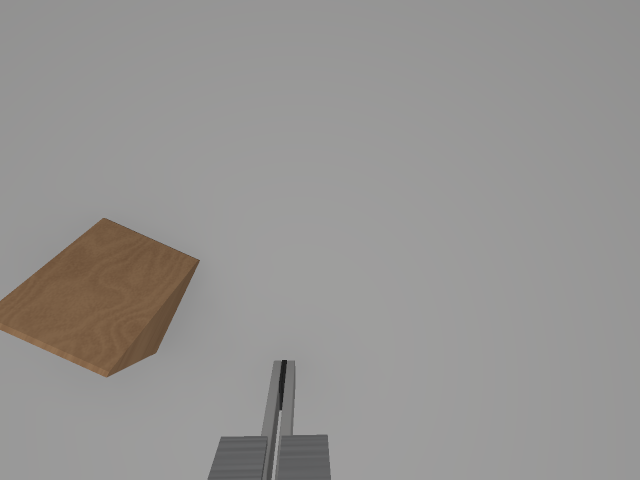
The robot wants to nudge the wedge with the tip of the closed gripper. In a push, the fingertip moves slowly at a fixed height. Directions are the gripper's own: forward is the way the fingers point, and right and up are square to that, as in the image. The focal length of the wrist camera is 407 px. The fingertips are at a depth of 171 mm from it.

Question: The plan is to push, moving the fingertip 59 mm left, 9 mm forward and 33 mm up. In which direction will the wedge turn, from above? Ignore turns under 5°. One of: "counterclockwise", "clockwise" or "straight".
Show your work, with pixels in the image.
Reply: The push goes from (284, 372) to (144, 291).
In the image, it goes mostly left.
The center of mass is at (107, 300). Projected to the push's height, it's at (116, 299).
The push's line passes above the center of mass.
Pushing left, above the center of mass, turns it counterclockwise.
Answer: counterclockwise

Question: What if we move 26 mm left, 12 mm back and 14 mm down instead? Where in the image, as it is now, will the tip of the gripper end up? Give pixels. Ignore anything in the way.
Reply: (218, 421)

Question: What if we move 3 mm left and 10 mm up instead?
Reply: (276, 351)

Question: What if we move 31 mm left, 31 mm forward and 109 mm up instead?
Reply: (213, 113)

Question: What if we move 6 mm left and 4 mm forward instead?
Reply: (270, 368)

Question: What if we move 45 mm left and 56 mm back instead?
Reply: (115, 472)
